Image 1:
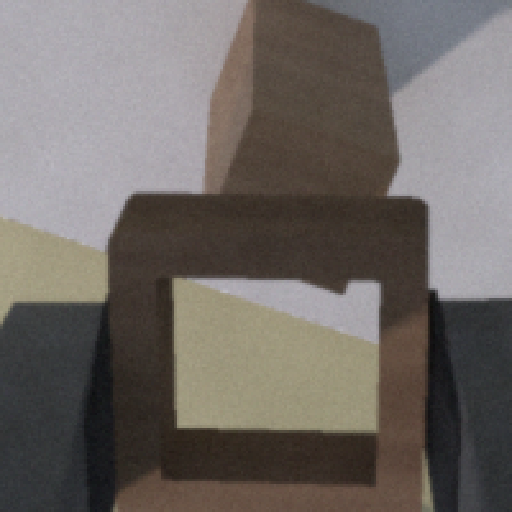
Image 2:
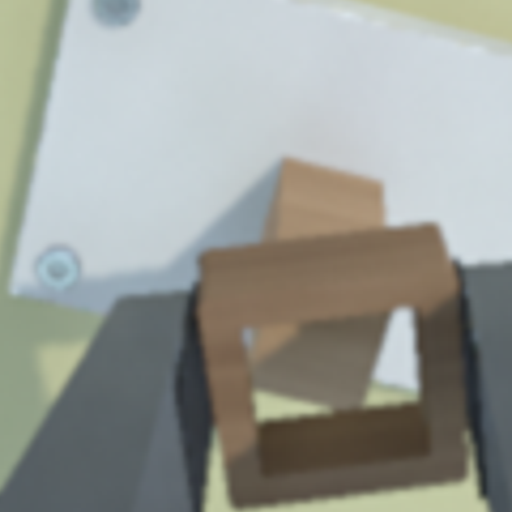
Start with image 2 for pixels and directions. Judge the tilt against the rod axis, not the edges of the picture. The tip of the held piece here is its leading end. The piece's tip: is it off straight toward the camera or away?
Toward, by 3.7°.

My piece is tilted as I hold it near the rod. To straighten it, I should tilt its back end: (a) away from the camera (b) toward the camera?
b

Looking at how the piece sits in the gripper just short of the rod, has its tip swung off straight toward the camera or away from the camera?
Its tip has swung 3.7° toward the camera.

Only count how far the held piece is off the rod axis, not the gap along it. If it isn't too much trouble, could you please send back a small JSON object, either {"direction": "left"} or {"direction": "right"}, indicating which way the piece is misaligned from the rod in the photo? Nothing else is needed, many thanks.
{"direction": "right"}

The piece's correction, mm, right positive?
-1 mm

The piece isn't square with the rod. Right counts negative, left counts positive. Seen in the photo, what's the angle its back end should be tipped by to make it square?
4.6°

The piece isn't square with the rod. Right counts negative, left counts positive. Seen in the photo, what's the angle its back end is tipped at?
-4.6°

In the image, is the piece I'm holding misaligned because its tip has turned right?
No

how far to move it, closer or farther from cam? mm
farther, 7 mm

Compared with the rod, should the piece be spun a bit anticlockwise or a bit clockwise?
clockwise

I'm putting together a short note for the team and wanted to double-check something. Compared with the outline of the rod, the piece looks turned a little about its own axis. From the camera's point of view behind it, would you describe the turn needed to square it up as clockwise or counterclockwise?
Clockwise
